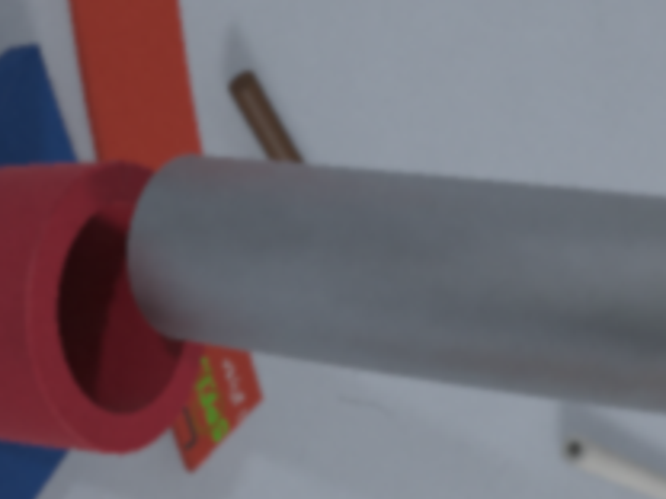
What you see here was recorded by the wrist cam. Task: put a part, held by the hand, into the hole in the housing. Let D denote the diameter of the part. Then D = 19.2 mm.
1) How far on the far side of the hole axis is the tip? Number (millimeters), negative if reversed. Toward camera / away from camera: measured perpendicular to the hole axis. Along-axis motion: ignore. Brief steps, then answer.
Tip at (186, 246), hole at (126, 308)
Gap along the axis ≈ 7.4 mm
Pushed straight in, it lands at (141, 246)
Its miss has a component of 13.7 px further from the camera
Scale that way ≈ 5.82 px/mm
Offset = 13.7 / 5.82 = 2.4 mm
Answer: +2.4
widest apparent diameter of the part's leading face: 184 px
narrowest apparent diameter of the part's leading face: 110 px
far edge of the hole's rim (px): (188, 306)
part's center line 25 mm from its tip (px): (365, 269)
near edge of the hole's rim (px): (56, 309)
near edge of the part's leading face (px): (128, 242)
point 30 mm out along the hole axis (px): (334, 315)
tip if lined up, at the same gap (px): (171, 309)
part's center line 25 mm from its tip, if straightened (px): (368, 247)
